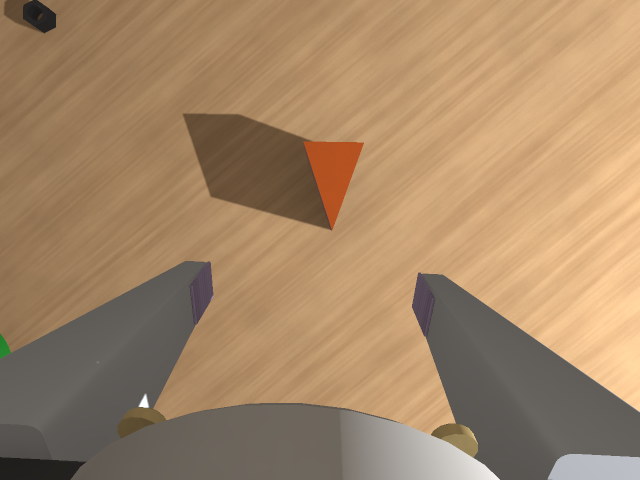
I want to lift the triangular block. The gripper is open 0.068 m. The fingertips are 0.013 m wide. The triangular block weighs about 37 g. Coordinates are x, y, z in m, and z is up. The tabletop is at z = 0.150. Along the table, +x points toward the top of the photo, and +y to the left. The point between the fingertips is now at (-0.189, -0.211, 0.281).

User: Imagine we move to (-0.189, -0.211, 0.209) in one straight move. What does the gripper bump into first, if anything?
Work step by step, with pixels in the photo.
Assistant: Path of the gripper's tip: (313, 284) to (316, 261)
Height above the table: 0.131 m to 0.059 m
Nothing is in the way.
Answer: Nothing
